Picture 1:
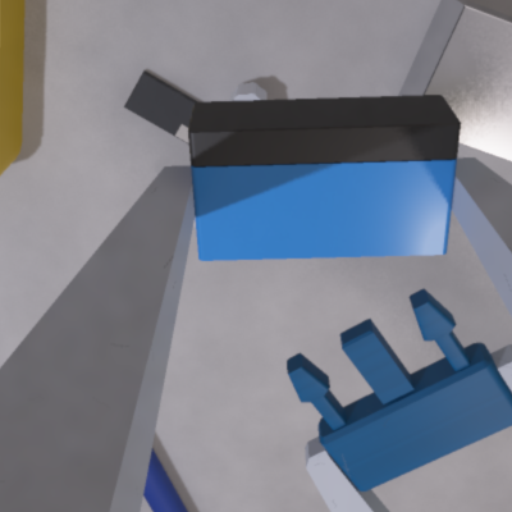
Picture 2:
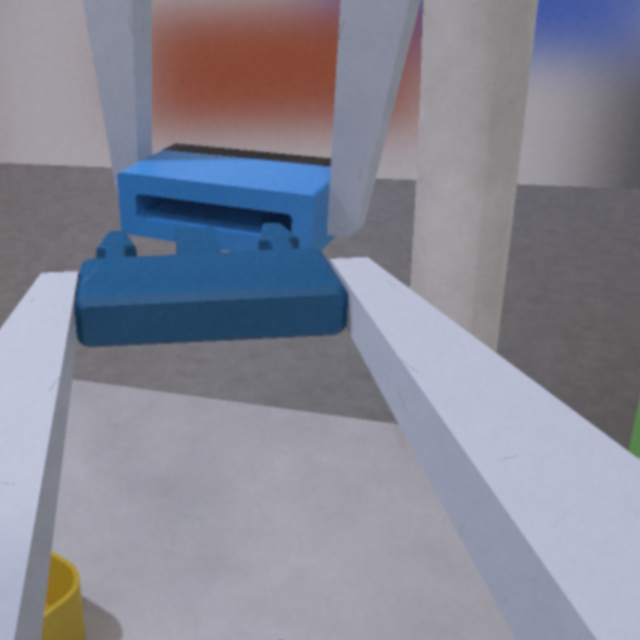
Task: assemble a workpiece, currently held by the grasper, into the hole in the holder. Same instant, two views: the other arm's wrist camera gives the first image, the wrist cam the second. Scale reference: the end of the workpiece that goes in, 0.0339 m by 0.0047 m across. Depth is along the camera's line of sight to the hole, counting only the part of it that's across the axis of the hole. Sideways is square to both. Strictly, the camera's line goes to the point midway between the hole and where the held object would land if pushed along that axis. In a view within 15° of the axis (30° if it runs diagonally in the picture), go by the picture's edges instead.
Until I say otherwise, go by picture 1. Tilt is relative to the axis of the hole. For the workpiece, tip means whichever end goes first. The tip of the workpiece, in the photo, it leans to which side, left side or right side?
left
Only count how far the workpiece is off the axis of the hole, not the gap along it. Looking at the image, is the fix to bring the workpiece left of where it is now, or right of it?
The fix is to bring it left.
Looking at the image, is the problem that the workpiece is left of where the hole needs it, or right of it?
It's right of it.
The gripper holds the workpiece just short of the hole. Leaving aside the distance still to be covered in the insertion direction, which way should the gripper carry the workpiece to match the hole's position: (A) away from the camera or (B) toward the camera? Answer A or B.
A
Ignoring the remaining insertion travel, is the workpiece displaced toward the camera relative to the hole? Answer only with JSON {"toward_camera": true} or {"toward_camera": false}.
{"toward_camera": true}
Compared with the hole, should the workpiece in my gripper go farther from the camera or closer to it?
It should go farther from the camera.
